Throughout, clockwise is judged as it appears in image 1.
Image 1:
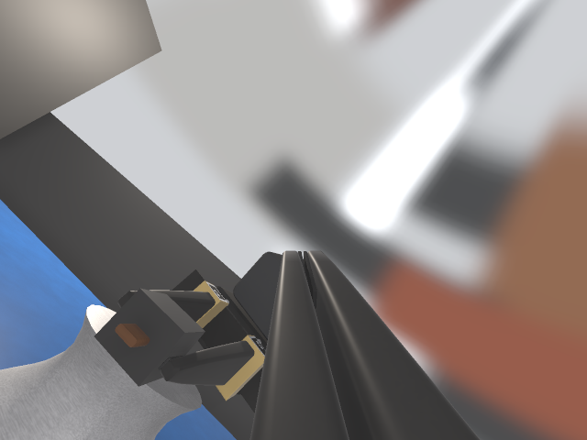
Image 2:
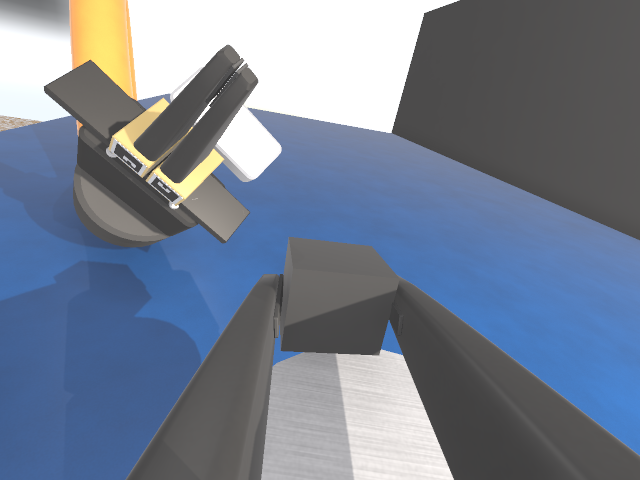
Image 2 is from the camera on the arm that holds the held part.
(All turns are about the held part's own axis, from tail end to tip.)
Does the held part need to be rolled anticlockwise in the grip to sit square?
No
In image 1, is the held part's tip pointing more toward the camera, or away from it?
Toward
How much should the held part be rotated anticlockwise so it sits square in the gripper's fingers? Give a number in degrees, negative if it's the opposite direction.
-8.2
